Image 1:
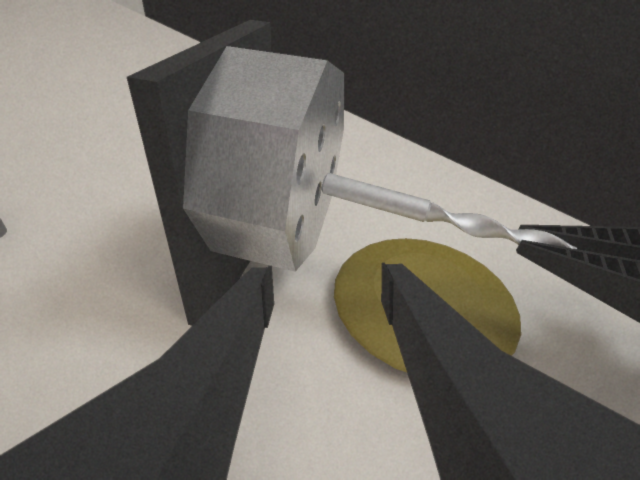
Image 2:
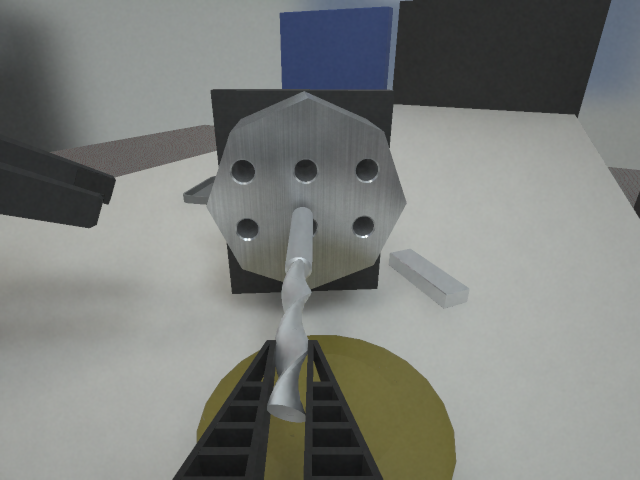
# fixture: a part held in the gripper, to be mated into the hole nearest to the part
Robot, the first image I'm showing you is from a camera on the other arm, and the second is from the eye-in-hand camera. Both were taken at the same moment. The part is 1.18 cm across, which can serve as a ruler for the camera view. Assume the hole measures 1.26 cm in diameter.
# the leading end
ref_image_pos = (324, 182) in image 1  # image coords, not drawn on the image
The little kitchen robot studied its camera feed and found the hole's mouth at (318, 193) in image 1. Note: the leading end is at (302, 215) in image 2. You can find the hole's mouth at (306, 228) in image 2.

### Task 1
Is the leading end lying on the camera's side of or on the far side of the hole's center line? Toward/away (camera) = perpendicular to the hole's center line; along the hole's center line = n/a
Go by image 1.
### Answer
camera's side
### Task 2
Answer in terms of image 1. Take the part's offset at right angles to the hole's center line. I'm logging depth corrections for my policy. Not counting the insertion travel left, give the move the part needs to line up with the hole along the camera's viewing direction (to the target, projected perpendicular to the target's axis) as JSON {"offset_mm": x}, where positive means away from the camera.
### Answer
{"offset_mm": 7}
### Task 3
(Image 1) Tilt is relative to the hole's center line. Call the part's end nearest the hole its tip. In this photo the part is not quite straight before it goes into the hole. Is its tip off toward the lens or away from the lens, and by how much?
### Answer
Away from the lens, 2.0°
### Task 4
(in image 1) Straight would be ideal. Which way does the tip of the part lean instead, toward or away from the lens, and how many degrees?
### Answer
Away from the lens, 2.0°
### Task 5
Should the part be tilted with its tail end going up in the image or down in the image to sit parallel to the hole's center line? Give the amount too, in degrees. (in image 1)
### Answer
4.2° up
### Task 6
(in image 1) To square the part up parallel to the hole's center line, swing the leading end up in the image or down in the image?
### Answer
down
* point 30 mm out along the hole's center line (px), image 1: (369, 204)
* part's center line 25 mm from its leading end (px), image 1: (368, 194)
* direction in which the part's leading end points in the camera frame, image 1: [-0.94, -0.29, 0.20]
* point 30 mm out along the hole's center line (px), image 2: (308, 251)
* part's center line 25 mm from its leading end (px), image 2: (301, 235)
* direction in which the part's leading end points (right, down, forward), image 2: [-0.01, -0.46, 0.89]
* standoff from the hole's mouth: 4 mm
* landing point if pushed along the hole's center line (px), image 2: (302, 213)
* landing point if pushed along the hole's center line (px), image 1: (318, 181)
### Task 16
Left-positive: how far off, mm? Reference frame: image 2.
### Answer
1 mm
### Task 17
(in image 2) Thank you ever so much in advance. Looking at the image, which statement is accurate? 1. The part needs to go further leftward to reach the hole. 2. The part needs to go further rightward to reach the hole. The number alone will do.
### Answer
2
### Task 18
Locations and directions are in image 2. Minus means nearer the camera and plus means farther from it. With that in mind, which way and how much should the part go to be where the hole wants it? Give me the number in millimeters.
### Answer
+9 mm
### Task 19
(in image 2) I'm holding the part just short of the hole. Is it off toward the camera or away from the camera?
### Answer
It's off toward the camera.
